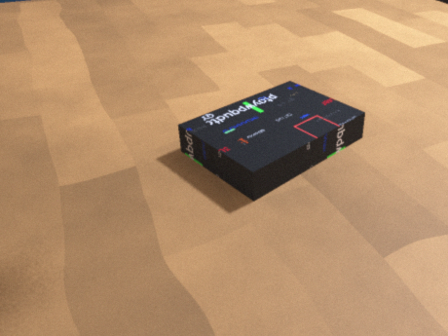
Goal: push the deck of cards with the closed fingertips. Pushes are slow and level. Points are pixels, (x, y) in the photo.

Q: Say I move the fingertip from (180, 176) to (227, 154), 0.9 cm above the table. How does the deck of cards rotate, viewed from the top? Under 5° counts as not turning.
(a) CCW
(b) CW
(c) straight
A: c
